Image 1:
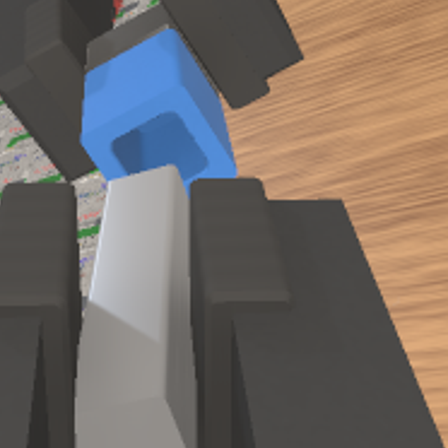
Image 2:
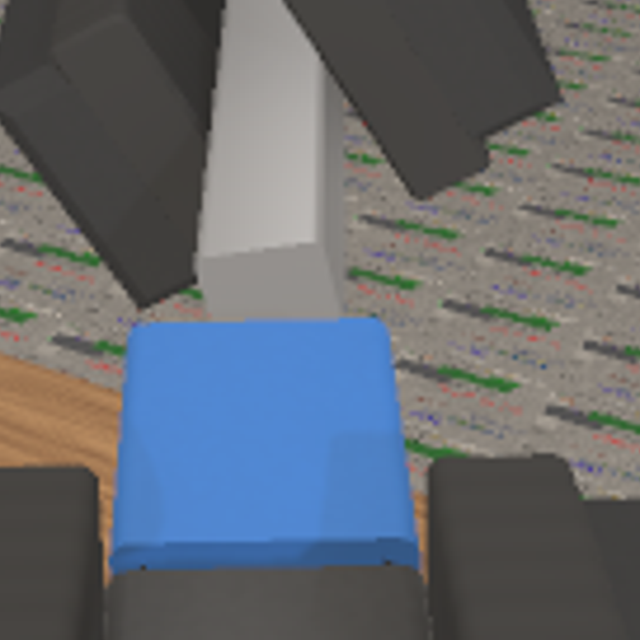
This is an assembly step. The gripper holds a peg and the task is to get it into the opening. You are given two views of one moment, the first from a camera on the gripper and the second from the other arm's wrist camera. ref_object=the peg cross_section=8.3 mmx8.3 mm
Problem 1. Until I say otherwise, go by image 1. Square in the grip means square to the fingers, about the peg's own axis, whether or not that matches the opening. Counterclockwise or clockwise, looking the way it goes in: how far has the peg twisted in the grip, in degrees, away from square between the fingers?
counterclockwise, 18 degrees

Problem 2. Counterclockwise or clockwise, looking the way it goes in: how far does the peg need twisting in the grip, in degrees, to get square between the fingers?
clockwise, 18 degrees

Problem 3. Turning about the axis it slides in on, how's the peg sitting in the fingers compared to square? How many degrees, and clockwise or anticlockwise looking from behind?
18 degrees anticlockwise

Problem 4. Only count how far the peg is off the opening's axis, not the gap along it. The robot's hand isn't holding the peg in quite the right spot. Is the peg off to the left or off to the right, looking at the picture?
It's off to the left.

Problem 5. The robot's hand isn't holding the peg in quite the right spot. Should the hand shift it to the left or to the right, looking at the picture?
It should shift it to the right.

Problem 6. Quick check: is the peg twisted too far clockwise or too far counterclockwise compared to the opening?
clockwise

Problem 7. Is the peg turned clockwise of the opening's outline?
Yes.

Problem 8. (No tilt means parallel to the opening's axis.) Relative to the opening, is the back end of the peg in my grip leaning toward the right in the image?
No

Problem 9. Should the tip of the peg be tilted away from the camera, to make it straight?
No

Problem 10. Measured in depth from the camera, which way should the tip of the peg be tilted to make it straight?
Toward the camera
